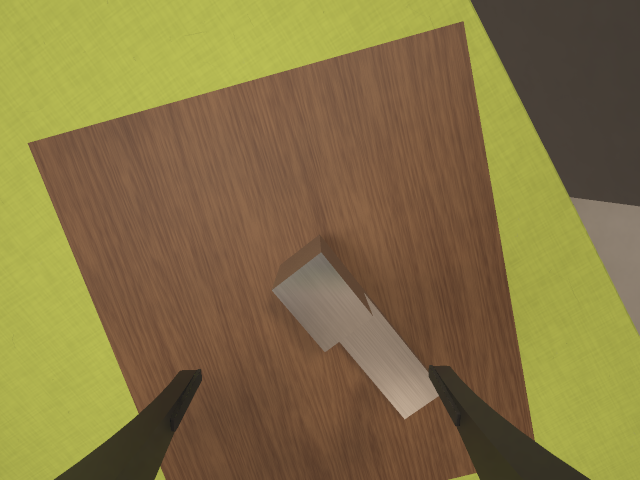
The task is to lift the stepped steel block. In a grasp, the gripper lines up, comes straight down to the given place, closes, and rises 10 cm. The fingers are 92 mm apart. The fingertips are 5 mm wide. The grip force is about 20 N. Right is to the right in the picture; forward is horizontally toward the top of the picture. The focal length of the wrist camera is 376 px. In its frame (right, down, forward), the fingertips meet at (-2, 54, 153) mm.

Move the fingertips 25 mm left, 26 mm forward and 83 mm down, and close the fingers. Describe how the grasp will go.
It slips out as the fingers close.

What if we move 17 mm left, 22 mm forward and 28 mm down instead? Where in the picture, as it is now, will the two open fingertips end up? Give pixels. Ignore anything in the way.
(180, 298) and (377, 295)

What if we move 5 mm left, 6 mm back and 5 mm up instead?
(185, 395) and (418, 391)

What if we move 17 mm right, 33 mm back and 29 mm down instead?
(256, 401) and (440, 398)

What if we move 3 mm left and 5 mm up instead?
(189, 381) and (424, 377)

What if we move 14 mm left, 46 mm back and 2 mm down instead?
(176, 466) and (387, 462)

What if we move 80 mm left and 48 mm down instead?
(75, 325) and (250, 322)

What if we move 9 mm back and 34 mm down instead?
(222, 353) and (407, 350)

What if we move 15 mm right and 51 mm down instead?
(256, 321) and (427, 319)
